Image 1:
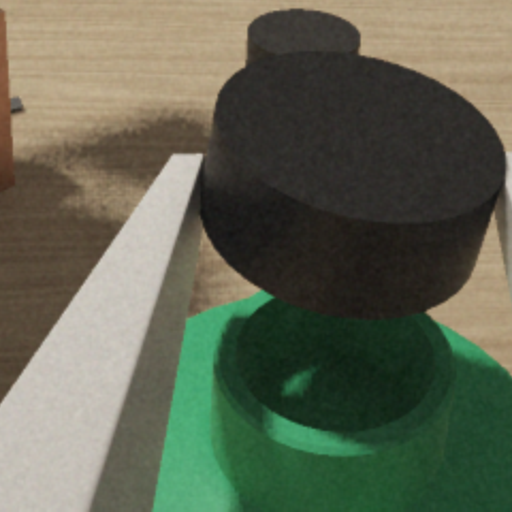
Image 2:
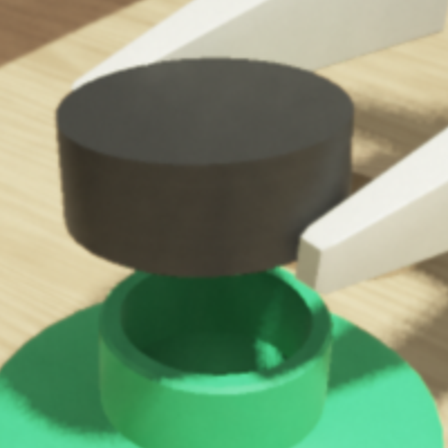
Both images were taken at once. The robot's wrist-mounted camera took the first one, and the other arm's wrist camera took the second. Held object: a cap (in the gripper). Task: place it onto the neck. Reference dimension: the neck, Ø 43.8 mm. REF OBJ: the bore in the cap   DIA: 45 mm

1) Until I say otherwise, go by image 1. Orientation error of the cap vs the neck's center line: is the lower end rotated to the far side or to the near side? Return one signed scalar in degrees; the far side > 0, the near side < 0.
+1.3

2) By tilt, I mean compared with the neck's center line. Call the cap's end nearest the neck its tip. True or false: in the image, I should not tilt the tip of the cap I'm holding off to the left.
True

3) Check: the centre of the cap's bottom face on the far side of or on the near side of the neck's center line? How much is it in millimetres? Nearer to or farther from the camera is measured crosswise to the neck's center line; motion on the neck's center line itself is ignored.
5 mm to the far side

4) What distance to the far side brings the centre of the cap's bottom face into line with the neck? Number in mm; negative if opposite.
-5

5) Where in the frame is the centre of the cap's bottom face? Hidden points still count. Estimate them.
[339, 217]

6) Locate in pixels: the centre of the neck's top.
[335, 352]

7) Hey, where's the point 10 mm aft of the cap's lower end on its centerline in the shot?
[351, 170]

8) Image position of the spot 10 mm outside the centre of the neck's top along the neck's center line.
[340, 308]

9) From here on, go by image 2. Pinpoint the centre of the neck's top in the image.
[216, 315]

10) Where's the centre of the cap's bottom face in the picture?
[207, 209]

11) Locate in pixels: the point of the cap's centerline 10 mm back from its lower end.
[205, 155]

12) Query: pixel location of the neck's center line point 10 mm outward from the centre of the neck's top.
[218, 270]

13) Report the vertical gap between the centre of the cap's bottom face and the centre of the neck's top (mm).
26

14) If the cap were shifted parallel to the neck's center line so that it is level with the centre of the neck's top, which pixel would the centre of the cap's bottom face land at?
[202, 329]

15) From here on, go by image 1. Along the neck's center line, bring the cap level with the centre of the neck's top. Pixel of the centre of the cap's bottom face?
[328, 331]

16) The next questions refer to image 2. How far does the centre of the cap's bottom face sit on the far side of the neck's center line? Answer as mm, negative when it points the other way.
-5

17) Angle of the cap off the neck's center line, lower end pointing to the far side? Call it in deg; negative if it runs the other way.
-5.6

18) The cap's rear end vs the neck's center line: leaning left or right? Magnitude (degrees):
3.6 deg left
